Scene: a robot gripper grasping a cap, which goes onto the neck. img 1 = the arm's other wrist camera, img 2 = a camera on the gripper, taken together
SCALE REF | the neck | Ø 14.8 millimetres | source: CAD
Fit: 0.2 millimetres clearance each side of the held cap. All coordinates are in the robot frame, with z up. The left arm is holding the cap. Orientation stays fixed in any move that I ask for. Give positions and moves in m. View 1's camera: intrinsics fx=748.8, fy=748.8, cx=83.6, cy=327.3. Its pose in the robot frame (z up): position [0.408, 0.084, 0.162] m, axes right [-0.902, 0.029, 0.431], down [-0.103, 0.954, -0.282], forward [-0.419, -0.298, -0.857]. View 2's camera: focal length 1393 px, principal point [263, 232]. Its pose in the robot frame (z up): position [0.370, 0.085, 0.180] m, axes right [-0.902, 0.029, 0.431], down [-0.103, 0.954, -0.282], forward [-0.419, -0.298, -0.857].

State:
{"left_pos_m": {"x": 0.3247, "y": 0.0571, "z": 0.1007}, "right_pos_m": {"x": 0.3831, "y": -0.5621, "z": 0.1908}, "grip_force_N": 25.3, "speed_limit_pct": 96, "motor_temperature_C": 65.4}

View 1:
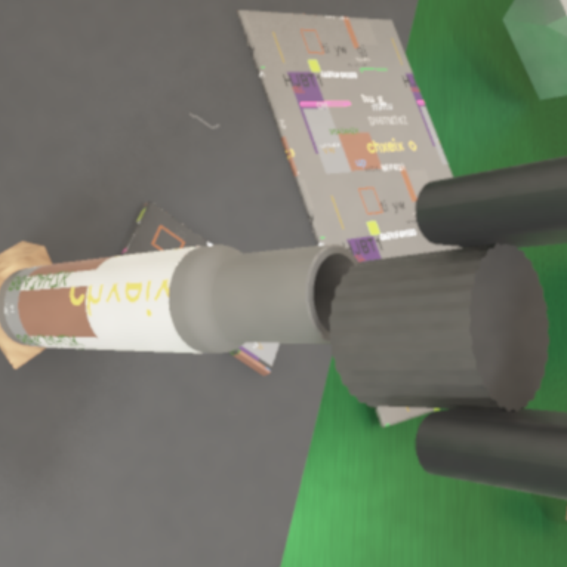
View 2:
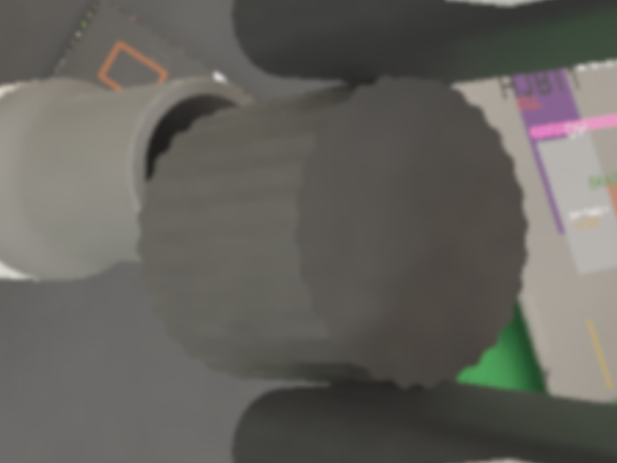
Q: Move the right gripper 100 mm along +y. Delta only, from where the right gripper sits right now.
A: {"x": 0.0000, "y": 0.1000, "z": 0.0000}
